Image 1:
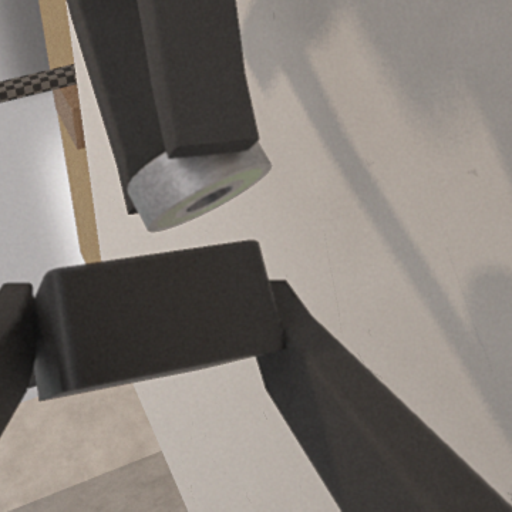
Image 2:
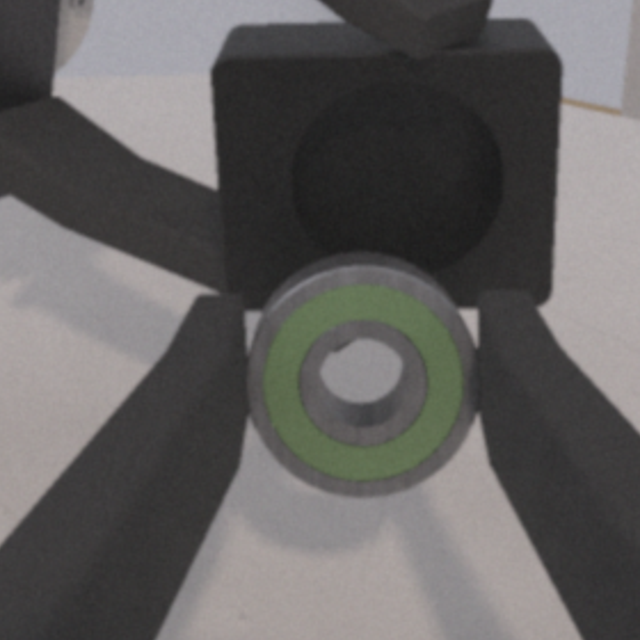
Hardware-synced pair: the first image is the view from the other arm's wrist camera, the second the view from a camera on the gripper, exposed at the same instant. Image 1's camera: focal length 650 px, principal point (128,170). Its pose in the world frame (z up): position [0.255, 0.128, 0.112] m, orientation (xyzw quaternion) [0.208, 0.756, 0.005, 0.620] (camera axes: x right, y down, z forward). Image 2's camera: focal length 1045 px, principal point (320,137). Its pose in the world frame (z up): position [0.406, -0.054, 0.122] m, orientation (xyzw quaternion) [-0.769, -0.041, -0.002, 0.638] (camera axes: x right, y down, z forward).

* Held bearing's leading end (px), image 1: (209,199)
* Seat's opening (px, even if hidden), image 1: (125,282)
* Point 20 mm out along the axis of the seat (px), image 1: (110,203)
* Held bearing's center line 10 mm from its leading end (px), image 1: (191,164)
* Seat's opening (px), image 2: (397,183)
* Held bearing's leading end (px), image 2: (360,361)
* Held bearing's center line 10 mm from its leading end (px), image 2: (363,380)
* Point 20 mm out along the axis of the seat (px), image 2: (402,233)
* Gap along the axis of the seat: 16 mm
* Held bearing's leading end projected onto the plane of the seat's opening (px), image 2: (359,312)
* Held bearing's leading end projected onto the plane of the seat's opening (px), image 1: (225,262)

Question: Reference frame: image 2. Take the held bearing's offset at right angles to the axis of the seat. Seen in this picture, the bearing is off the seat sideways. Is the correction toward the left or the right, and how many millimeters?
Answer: Toward the right, 7 mm

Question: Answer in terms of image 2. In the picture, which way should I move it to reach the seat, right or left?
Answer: right

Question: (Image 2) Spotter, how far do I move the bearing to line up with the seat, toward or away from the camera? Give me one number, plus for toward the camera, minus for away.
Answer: +23 mm

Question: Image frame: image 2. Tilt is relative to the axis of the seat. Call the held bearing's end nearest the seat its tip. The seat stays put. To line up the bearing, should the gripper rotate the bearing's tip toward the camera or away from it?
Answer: Rotate the tip 15° toward the camera.

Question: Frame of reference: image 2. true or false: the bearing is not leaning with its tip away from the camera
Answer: false

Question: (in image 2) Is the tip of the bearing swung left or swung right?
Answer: It's swung left.

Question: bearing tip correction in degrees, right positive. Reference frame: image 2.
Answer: 2
